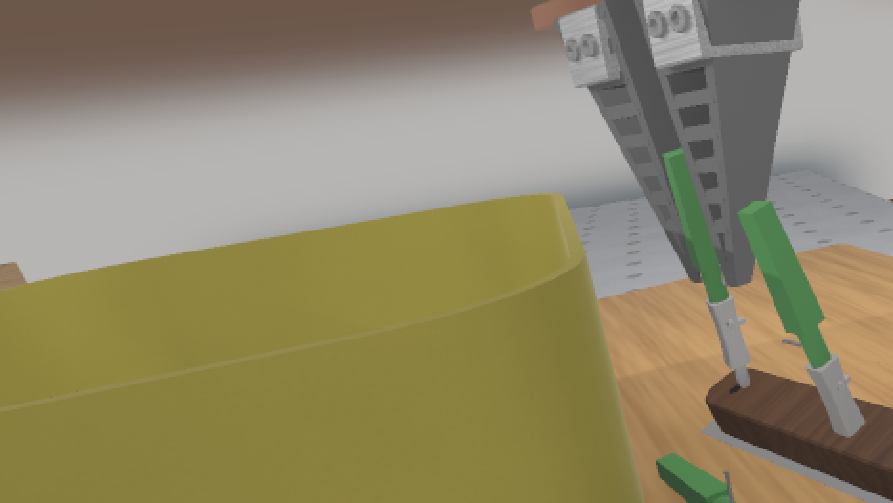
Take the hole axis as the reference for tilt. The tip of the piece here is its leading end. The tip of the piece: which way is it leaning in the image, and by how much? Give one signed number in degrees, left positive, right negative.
8.9°
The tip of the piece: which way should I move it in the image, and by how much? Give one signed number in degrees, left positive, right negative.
-8.9°
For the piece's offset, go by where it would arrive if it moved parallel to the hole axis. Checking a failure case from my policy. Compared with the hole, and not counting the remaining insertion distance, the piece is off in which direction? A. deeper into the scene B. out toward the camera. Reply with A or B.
B
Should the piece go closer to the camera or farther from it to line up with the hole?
Farther
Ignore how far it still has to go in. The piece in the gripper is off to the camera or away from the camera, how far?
To the camera, 1.9 mm.
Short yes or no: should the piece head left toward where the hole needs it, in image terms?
Yes
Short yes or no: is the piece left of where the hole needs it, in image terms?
No
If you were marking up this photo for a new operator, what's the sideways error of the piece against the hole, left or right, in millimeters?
Right, 2.9 mm
